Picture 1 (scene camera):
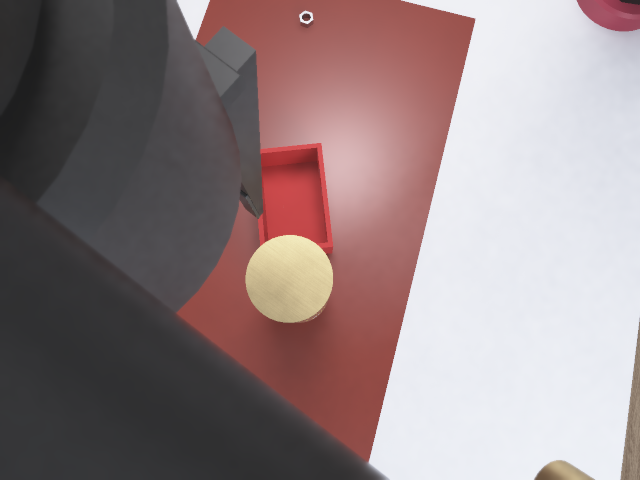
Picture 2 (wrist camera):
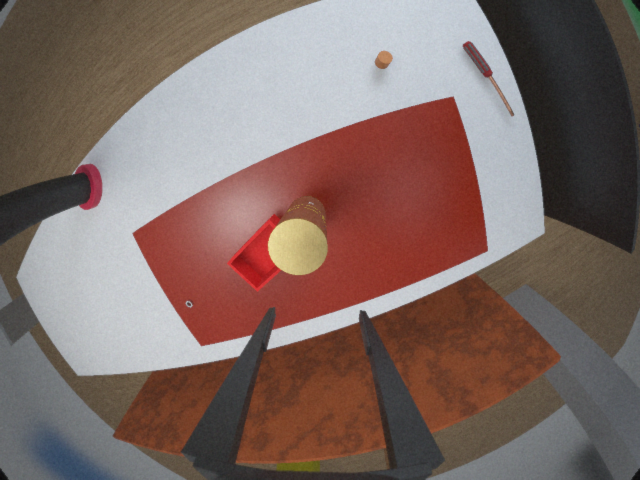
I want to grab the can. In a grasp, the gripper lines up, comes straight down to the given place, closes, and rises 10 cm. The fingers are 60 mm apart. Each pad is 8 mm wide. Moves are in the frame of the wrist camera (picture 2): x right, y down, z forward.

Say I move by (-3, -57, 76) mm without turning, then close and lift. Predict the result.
A finger hits the can on the way in.
